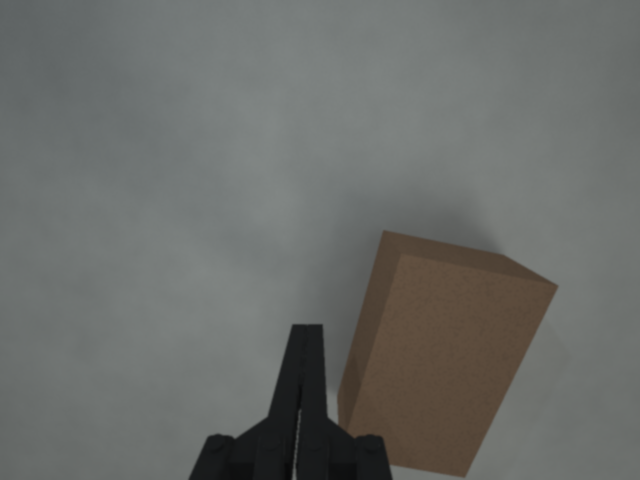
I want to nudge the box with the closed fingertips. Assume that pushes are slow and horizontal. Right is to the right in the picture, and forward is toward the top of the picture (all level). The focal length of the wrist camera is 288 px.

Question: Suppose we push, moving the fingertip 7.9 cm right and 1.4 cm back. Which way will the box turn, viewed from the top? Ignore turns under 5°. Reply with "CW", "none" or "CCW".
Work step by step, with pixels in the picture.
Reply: The push goes from (307, 334) to (471, 361).
In the picture, it goes mostly right.
The center of mass is at (423, 353). Projected to the push's height, it's at (431, 368).
The push's line passes above the center of mass.
Pushing right, above the center of mass, turns it clockwise.
Answer: CW
